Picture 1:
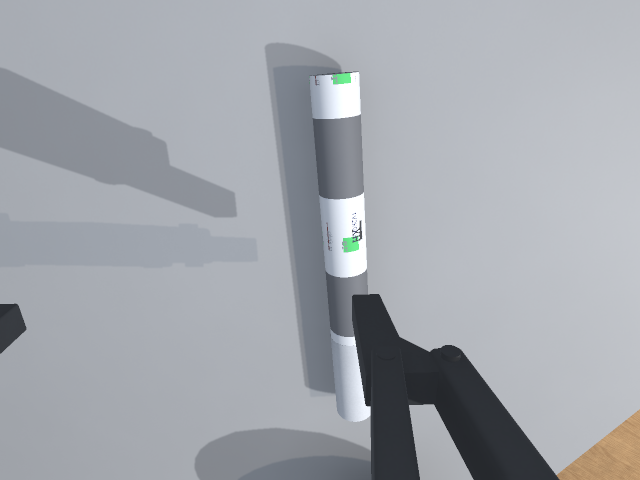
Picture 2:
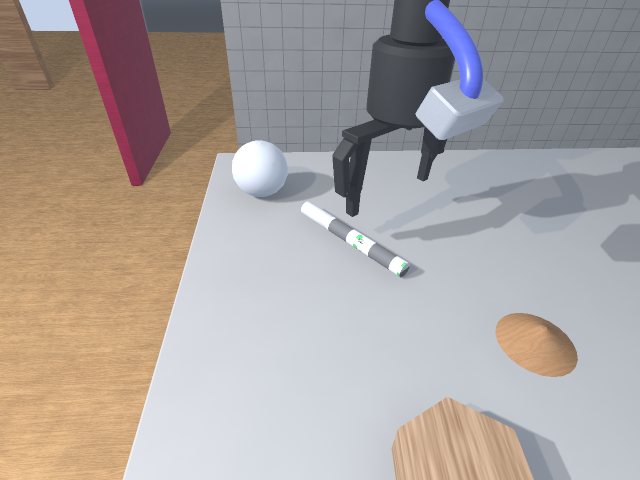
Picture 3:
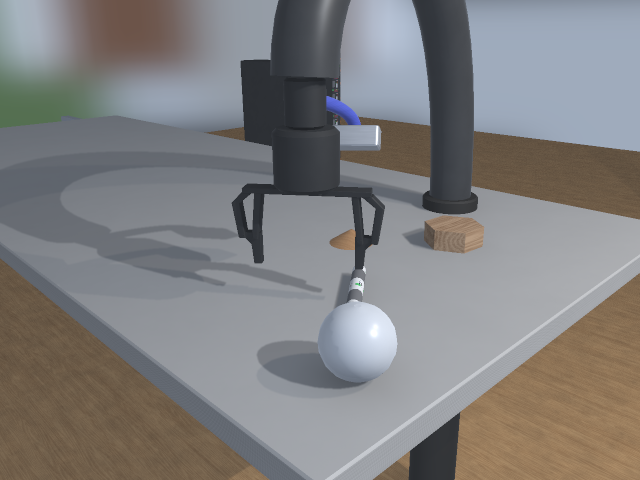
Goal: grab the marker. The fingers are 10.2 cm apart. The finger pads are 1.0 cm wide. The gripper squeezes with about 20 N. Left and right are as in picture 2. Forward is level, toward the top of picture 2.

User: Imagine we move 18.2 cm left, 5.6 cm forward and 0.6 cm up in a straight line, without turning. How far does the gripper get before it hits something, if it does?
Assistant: About 16.9 cm
